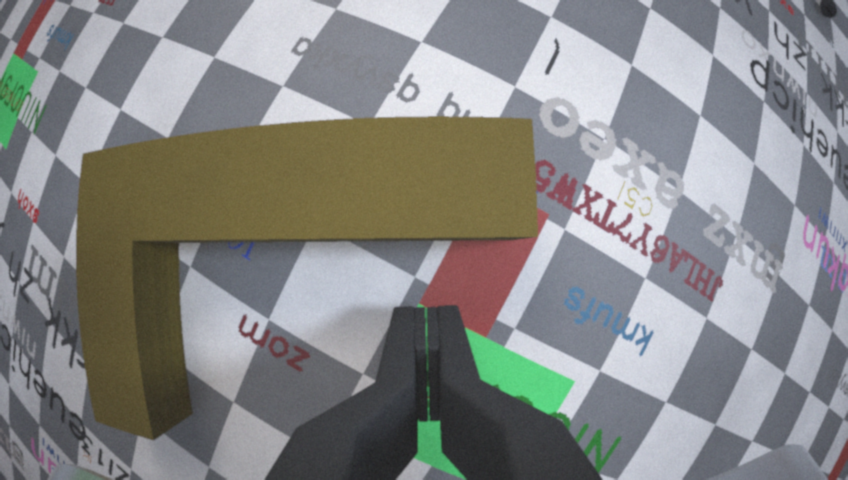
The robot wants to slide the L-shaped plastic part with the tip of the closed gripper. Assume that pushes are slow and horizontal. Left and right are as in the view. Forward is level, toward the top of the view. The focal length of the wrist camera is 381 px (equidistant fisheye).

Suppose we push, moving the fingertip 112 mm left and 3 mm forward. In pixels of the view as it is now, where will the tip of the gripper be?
(88, 308)

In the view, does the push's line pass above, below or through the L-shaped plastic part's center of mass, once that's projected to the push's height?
Below it

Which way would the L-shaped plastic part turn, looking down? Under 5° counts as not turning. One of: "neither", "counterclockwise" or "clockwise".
clockwise
